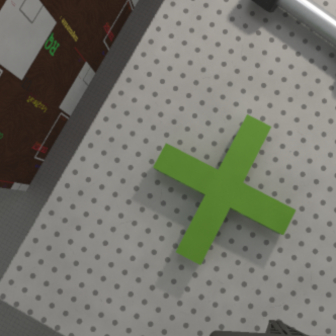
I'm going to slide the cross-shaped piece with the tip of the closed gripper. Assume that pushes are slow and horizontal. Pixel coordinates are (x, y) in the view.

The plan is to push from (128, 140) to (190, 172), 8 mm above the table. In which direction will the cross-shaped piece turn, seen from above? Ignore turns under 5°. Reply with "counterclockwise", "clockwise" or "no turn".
no turn
